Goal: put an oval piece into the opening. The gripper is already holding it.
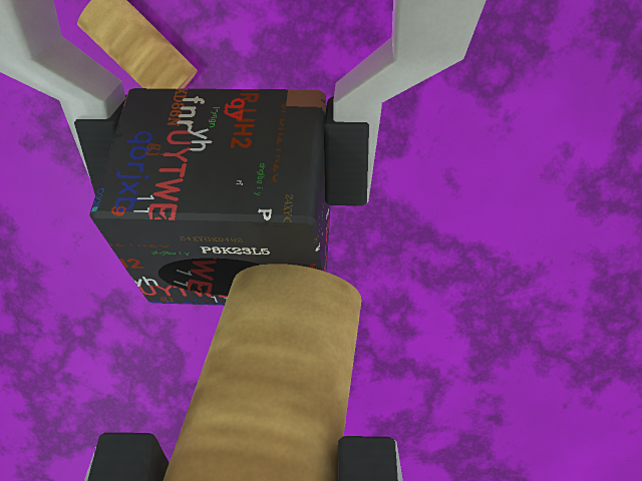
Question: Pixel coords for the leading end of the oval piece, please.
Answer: [296, 292]
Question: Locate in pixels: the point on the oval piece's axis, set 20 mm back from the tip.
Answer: [276, 377]
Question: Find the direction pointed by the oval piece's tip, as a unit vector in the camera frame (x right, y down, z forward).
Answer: [0.15, -0.68, 0.72]
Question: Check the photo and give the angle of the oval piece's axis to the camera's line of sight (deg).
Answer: 50 degrees
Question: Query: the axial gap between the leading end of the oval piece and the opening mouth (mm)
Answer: 2.5 mm
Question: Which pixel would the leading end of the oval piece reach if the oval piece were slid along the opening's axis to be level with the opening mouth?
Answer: [297, 280]
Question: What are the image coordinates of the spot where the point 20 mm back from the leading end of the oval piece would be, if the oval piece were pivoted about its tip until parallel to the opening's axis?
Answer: [288, 391]
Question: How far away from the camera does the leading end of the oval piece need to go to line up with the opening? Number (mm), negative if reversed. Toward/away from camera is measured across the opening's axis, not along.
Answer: 2.5
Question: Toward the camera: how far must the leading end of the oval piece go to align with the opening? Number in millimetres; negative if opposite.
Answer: -2.5
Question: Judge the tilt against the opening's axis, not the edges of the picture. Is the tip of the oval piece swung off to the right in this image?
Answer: Yes.
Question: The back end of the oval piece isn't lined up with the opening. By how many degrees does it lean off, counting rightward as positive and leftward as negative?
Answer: -7°
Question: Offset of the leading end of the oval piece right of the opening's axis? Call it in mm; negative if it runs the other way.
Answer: 14.8
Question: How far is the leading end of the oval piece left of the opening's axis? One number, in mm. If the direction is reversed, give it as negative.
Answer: -14.8
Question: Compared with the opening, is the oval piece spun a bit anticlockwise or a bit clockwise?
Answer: clockwise
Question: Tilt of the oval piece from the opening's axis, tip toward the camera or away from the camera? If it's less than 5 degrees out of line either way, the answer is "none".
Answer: away
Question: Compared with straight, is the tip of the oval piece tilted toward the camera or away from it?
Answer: The tip is tilted 14° away from the camera.
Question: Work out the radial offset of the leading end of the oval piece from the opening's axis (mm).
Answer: 15.0 mm
